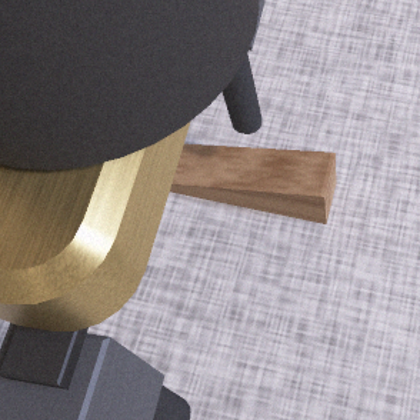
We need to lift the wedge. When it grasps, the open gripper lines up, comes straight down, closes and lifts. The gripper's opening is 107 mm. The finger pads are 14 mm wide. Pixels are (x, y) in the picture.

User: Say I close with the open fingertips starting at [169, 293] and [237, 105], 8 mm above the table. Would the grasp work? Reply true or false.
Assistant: true
